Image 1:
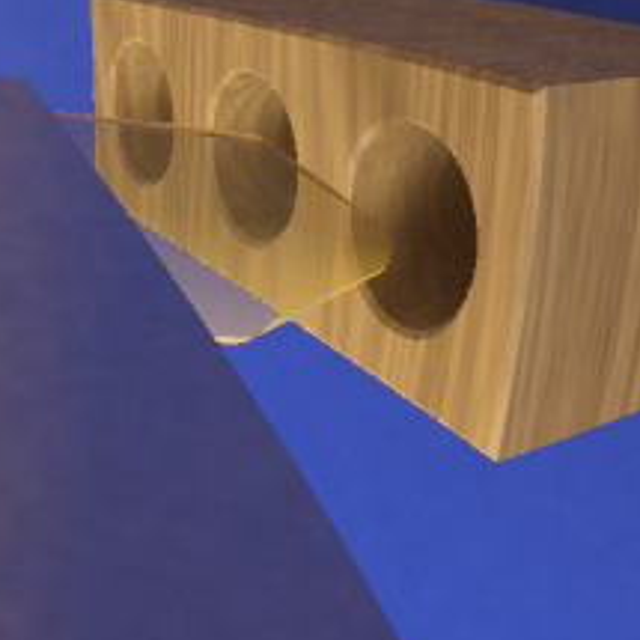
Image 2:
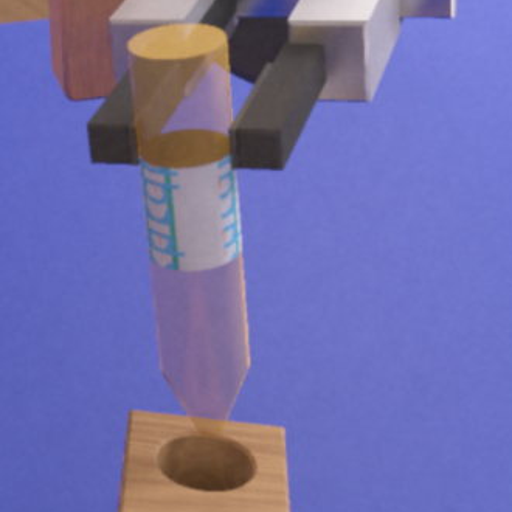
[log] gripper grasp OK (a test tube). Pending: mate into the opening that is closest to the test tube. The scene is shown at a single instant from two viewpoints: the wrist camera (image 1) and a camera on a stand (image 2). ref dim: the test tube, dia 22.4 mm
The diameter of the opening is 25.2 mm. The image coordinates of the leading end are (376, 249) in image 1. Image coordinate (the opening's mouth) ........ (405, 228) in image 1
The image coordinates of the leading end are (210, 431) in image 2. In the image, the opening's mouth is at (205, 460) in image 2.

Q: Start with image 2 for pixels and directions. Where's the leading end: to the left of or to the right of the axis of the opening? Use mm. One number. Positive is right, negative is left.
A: 0.4

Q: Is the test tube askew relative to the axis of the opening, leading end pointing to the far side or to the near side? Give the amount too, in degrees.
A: 2° to the far side

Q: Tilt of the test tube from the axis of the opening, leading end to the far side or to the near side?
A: far side

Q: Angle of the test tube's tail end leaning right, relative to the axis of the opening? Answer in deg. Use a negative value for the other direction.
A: -11

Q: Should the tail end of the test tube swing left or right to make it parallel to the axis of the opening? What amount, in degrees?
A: 11° right

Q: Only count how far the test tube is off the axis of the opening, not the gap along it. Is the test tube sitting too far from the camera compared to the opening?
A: Yes

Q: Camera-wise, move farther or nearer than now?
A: Nearer
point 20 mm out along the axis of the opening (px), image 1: (275, 250)
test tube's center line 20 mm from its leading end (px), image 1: (239, 238)
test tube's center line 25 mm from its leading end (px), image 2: (203, 348)
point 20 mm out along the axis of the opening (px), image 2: (214, 395)
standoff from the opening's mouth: 7.1 mm
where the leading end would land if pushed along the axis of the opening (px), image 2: (207, 454)
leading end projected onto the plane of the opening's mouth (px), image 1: (420, 240)
